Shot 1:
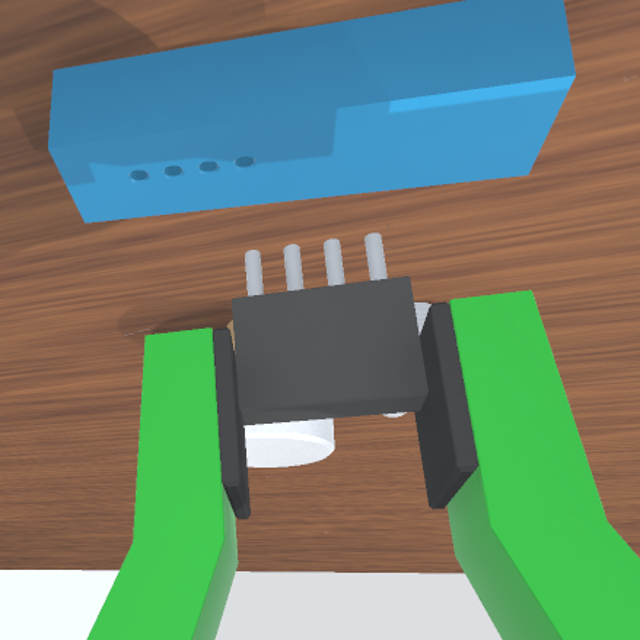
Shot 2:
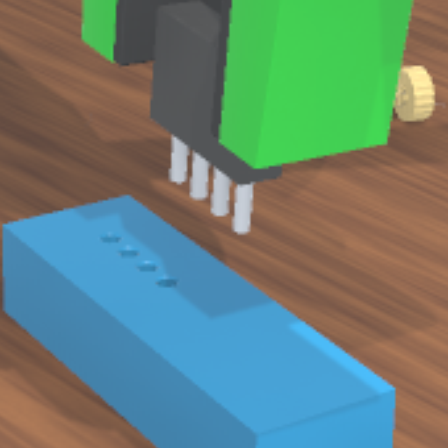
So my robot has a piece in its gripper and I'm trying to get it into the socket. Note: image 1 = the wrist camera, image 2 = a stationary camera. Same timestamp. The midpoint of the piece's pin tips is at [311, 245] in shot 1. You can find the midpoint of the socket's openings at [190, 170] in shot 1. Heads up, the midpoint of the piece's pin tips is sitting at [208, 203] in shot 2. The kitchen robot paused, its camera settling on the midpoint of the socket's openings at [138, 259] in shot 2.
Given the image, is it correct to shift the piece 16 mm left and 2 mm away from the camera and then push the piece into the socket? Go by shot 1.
Not yet. Tilt the piece's rear end 3° left and 2° away from the camera, pivoting on its leading end. Then make that move, and guide it straight in.
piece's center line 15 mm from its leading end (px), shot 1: [323, 349]
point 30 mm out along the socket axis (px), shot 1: [188, 365]
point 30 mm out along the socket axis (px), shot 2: [139, 49]
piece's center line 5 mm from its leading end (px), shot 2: [211, 168]
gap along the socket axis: 14 mm
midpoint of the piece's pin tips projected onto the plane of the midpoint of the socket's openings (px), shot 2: [206, 305]
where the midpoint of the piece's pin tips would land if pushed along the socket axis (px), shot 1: [307, 152]
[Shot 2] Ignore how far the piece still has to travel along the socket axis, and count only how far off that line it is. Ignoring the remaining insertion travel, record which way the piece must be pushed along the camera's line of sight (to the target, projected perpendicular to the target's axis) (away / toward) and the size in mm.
Away, 13 mm
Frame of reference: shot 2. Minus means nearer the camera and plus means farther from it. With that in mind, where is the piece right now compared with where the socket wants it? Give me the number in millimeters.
-13 mm
